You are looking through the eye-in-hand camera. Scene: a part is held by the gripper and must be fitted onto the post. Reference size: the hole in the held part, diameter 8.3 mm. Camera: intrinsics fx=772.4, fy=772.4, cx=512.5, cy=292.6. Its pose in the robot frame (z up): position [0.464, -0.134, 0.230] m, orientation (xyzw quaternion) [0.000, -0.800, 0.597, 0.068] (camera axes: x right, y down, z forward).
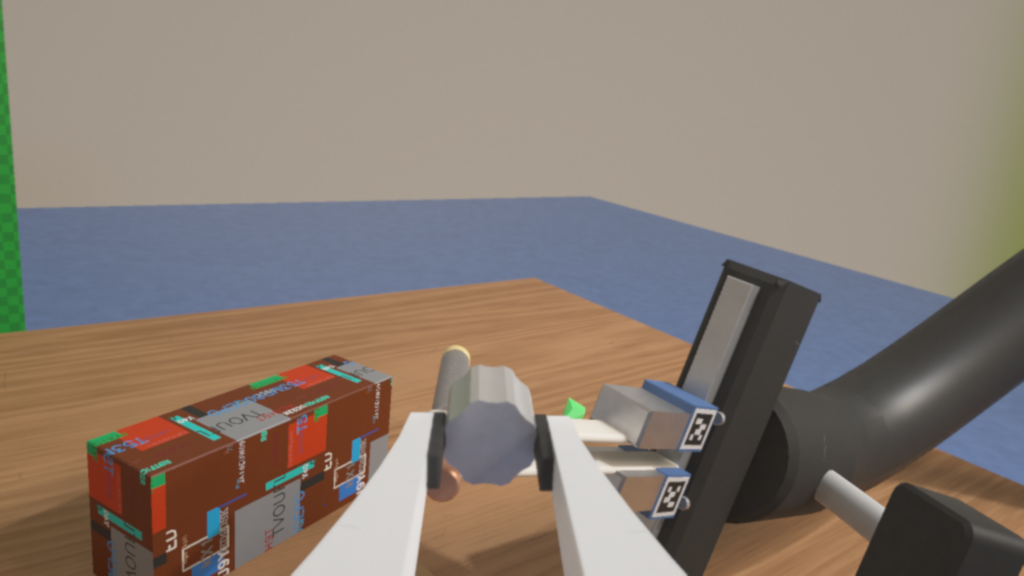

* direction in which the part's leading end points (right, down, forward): [-0.04, -0.25, 0.97]
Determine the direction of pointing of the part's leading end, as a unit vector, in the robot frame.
[-0.05, -1.00, -0.04]
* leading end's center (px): [488, 403]
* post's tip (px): [442, 486]
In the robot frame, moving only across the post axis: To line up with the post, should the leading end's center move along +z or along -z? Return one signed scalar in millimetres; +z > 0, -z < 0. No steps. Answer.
-19.8
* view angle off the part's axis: 22 degrees
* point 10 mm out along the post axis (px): [440, 504]
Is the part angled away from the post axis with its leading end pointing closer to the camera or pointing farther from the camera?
closer
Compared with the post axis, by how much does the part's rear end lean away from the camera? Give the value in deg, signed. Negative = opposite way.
7
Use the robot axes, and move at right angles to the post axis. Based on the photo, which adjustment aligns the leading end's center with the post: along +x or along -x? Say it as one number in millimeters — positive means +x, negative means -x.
8.6
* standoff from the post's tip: 1.1 mm
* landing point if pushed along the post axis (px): [488, 401]
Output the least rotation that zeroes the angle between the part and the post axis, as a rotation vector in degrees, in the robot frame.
[7, 0, 0]
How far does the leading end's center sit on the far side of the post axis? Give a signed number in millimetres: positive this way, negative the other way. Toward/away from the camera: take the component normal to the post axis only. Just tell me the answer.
-19.5
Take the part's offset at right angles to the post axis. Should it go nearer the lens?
No
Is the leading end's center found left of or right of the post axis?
right
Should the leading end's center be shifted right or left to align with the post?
left
